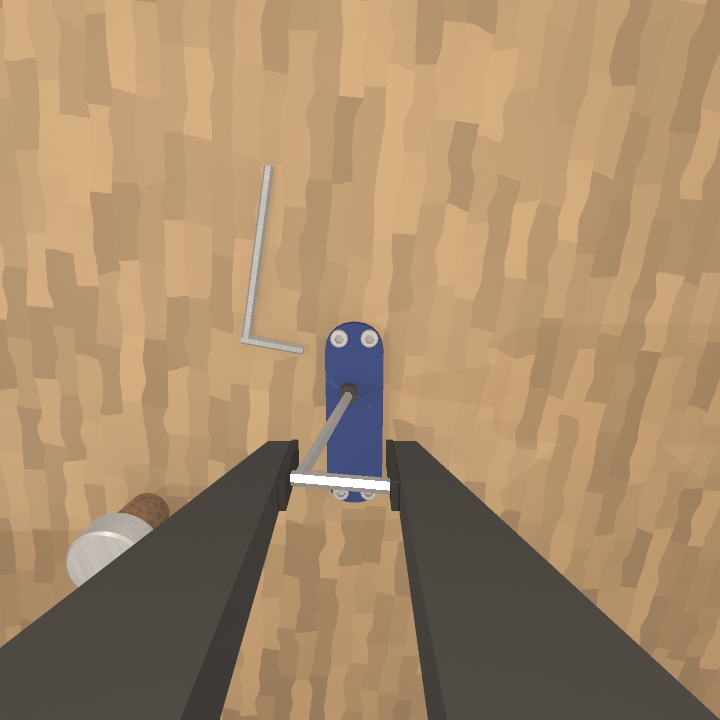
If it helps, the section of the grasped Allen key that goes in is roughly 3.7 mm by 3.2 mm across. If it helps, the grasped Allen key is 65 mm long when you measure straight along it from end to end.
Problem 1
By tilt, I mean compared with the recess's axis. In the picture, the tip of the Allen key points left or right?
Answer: right

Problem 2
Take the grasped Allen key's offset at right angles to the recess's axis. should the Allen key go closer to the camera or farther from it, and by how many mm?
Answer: farther from the camera, 1 mm

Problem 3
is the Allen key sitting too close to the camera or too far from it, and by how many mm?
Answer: too close to the camera, 1 mm

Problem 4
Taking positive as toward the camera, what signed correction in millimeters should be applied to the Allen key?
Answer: -1 mm
